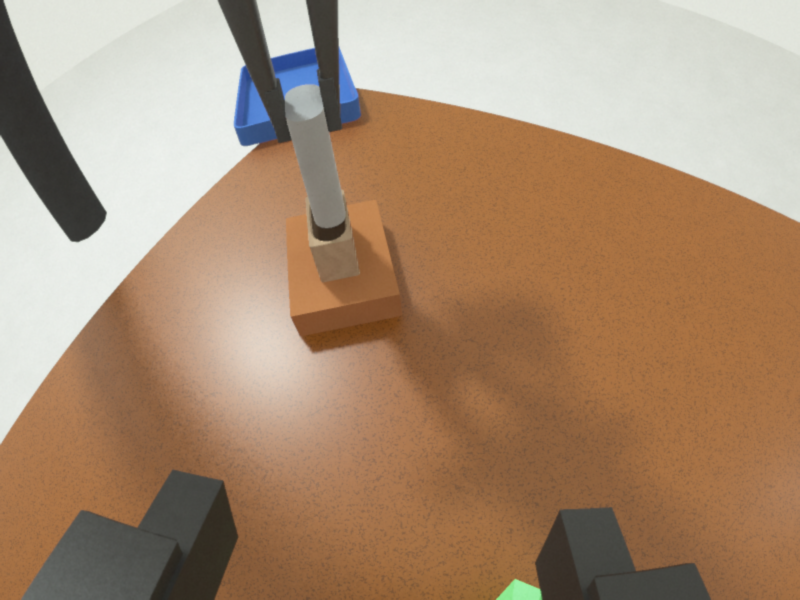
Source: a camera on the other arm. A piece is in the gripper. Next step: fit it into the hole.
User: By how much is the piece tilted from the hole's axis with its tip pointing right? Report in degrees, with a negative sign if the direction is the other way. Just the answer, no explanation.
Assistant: 0
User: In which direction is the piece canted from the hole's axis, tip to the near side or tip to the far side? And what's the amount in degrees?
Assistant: 0°
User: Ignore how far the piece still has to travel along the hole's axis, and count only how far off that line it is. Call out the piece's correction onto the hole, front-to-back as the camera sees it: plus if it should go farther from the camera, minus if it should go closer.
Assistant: -4.2 mm
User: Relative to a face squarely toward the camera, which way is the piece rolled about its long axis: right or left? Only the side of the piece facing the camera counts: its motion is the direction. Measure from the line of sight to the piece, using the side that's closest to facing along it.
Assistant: Left
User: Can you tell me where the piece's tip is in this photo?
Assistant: x=328, y=204
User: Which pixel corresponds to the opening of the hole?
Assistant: x=327, y=216
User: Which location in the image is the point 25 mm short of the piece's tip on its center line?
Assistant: x=320, y=171
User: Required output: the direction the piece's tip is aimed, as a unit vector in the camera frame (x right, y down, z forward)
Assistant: [0.07, 0.58, 0.81]
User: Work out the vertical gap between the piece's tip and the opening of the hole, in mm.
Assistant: 4.6
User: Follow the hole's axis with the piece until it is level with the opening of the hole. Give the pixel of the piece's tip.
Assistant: x=329, y=210
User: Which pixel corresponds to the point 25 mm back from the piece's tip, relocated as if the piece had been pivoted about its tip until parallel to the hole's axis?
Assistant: x=320, y=171
